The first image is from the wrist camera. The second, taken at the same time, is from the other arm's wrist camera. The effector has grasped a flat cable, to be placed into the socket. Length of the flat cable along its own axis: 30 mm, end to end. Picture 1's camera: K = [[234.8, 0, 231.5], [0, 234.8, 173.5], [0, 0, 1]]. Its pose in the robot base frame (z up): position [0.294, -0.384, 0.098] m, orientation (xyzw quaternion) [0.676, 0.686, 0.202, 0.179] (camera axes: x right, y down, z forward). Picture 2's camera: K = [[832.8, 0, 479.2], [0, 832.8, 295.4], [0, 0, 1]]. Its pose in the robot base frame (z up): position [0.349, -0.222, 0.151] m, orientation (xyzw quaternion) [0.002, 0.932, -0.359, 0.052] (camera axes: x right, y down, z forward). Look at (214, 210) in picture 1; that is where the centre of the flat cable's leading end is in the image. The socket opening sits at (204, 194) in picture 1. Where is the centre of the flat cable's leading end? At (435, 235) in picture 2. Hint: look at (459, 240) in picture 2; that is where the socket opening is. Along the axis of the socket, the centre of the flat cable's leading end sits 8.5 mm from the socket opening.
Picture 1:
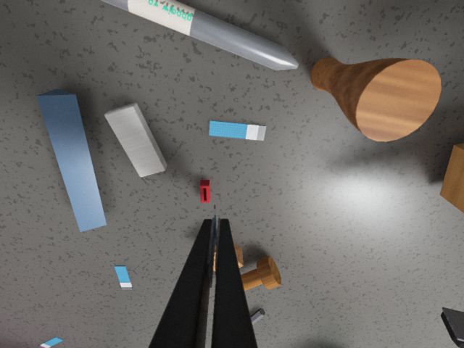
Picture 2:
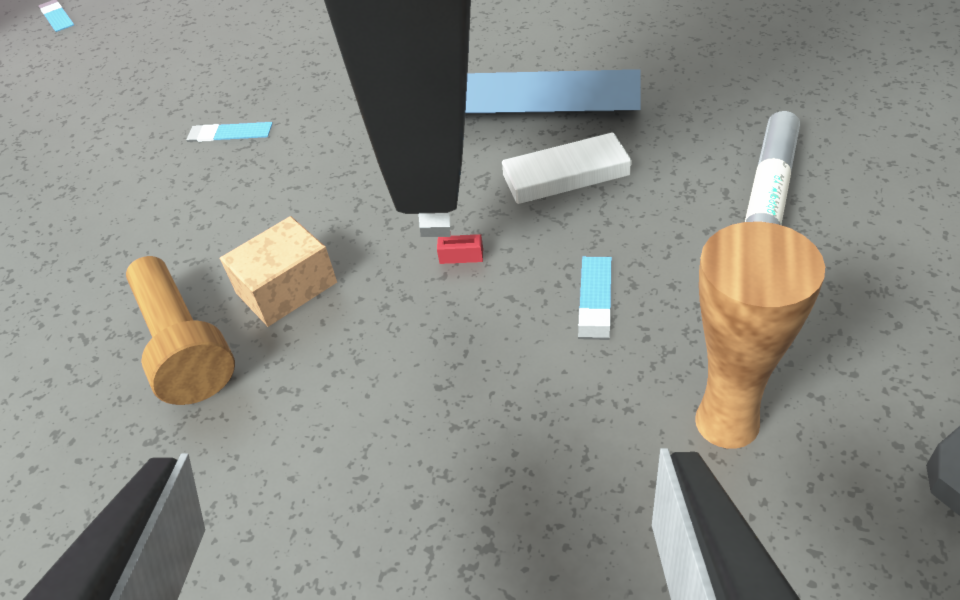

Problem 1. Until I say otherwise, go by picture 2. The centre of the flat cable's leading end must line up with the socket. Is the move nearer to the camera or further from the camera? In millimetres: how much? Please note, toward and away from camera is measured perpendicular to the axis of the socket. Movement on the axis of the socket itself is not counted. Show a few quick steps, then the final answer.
Picture 2: leading end at (435, 235), socket at (459, 240)
Picture 1: leading end at (214, 210), socket at (204, 194)
Let g be the gap along the axis, d the offset away from picture 2's camera, and s the offset to the right in picture 2
s ≈ -6.3 mm
In picture 2 it looks 2.5 mm out along the axis: 0.72 g + 0.69 d + 0.01 s = 2.5
In picture 1 it looks 6.9 mm across the axis (right is positive): -0.95 d - 0.31 s = 6.9
Solving: g = 8.6 mm, d = -5.2 mm
So: 5.2 mm further
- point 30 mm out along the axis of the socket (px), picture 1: (200, 230)
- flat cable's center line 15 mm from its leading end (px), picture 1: (215, 227)
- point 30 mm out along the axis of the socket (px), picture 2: (445, 159)
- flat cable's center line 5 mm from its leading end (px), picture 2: (434, 223)
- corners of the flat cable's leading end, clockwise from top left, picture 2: (420, 234), (450, 234), (450, 236), (420, 237)
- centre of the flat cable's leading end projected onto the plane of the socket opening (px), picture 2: (439, 257)
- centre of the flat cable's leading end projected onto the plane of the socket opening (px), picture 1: (215, 201)

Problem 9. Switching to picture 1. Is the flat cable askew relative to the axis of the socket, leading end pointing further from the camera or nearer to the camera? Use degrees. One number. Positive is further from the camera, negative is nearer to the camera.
6

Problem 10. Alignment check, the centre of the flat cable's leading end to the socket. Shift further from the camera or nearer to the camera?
nearer

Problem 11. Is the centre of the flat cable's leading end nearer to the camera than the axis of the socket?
no

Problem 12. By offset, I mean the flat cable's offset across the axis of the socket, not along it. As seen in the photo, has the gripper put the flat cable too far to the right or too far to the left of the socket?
It has put it too far to the right.
